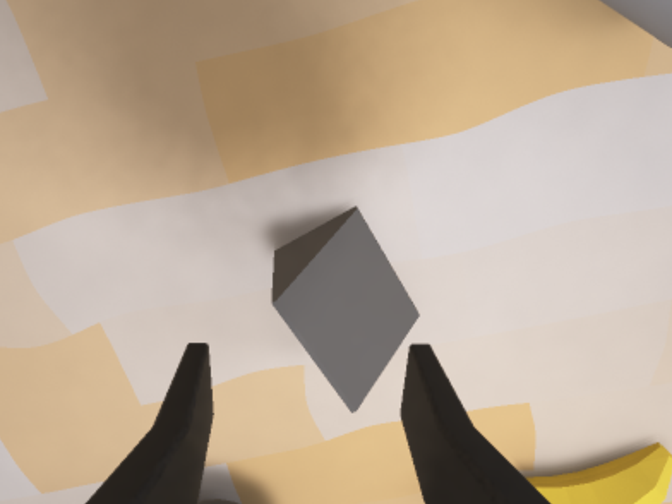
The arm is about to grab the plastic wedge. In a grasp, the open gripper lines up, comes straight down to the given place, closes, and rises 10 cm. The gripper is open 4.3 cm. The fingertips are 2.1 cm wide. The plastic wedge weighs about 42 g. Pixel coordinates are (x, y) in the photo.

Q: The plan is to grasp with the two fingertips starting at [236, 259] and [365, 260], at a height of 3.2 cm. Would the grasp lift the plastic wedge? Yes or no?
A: No
